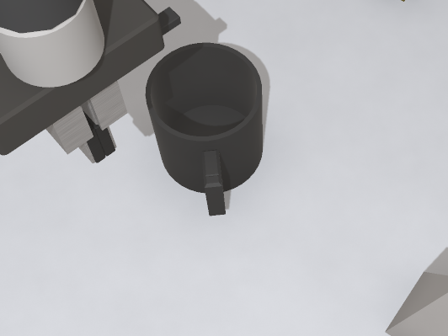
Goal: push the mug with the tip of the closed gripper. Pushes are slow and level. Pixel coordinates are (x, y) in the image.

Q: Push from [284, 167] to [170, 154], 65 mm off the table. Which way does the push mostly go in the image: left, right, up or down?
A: left

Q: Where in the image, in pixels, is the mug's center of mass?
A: [209, 132]

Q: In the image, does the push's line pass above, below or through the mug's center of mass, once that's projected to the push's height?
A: Below it

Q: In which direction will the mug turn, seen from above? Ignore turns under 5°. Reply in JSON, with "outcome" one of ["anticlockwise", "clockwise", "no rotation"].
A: {"outcome": "clockwise"}
